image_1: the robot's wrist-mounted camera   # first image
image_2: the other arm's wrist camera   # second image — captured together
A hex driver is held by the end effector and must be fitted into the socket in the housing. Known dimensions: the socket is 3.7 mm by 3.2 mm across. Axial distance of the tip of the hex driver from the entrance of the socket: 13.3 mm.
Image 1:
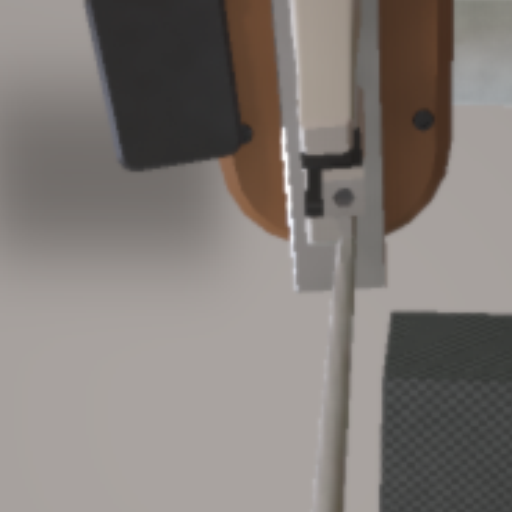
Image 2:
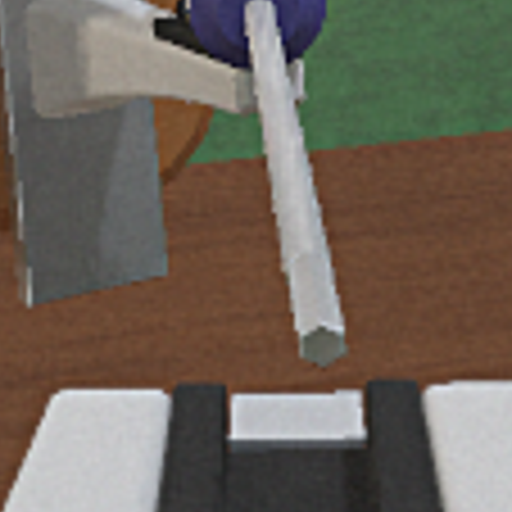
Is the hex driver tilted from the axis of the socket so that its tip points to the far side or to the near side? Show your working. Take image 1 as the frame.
If it were straight, the hex driver would be seen about 26° from end-on
It's seen about 23° from end-on
Its back end leans 26 - 23 = 3° to the near side, so its tip points to the far side
Answer: far side

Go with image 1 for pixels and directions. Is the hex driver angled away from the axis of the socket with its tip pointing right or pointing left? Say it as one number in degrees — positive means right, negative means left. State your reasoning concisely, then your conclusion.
Tip at (346, 243)
50 mm back along its center line: (333, 426)
If it were straight, that would be at (354, 447)
The difference has a component of 19.8 px left
At about 9.29 px/mm, that's 19.8 / 9.29 = 2.1 mm
Its back end leans asin(2.1 / 50) = 2° that way, so its tip points right
Answer: +2
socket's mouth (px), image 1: (343, 198)
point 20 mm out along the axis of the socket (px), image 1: (345, 254)
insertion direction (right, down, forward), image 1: [0.06, -0.58, 0.81]
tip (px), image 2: (322, 346)
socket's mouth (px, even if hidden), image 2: (297, 457)
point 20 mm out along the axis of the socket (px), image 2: (293, 298)
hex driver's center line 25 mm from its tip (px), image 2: (292, 188)
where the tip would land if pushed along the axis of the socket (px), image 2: (330, 459)
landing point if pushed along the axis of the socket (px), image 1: (345, 207)
